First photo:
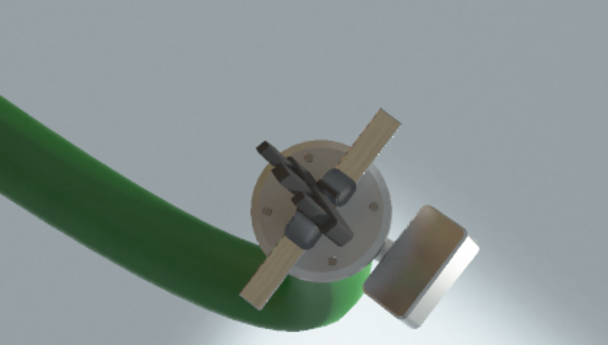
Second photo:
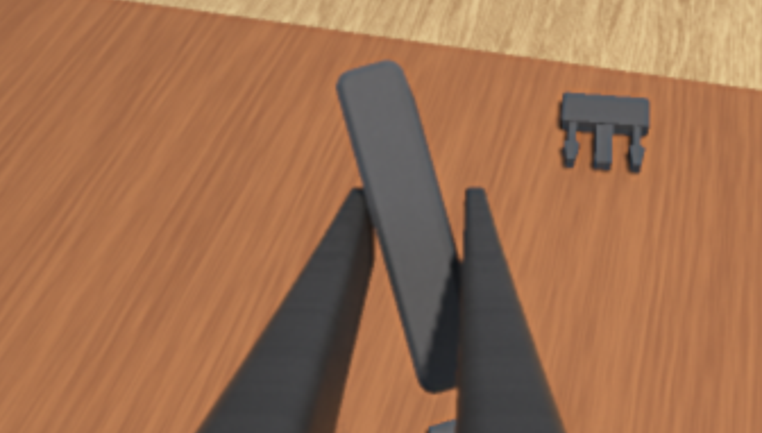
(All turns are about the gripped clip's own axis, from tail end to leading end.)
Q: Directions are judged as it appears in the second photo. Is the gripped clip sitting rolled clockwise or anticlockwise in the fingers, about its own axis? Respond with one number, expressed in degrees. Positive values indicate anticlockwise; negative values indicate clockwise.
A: 16

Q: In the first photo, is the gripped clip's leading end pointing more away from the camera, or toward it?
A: Toward

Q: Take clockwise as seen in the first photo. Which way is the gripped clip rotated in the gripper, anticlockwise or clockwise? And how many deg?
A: Clockwise, 16 degrees
